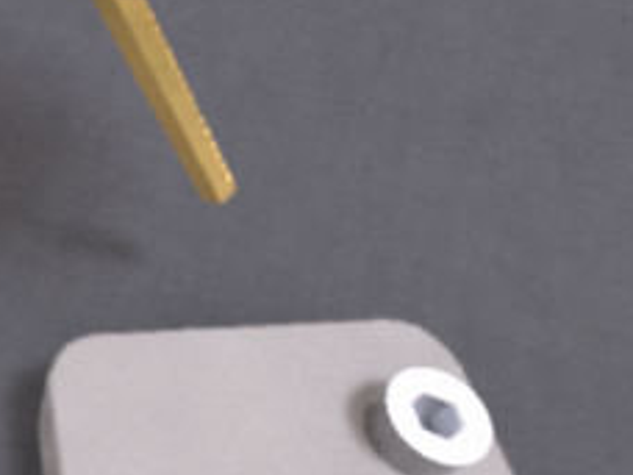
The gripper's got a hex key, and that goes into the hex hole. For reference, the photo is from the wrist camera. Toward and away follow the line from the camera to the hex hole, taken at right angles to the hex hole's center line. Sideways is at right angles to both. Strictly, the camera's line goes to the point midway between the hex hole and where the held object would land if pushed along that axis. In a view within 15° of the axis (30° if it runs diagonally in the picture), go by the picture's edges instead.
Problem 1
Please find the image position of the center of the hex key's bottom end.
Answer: (217, 189)

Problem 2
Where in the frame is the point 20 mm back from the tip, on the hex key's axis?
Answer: (180, 118)

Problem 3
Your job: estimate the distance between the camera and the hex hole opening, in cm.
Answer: 12.7 cm

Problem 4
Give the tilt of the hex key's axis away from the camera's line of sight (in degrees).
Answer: 35.5

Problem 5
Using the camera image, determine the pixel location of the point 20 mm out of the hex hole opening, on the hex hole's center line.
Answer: (524, 353)

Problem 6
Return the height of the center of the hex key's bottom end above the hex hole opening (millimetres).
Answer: 3

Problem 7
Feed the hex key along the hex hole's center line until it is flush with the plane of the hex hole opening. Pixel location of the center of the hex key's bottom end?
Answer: (213, 198)

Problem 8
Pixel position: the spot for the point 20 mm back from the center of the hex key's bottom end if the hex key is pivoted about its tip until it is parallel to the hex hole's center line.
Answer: (254, 108)

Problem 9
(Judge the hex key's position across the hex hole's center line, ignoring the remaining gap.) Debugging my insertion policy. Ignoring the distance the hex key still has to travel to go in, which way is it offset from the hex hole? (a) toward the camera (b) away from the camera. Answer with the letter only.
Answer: b

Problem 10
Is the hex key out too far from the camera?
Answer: Yes

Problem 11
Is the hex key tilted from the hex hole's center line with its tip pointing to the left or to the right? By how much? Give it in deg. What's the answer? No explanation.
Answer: 21.5 degrees right

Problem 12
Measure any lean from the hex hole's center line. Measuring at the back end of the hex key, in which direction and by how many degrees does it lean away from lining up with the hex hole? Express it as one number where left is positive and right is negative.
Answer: +21.5°

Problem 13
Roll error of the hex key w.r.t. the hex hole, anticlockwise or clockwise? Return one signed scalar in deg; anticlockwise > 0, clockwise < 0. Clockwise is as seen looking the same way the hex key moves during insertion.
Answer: -0.7

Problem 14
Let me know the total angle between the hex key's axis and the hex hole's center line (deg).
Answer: 29.7
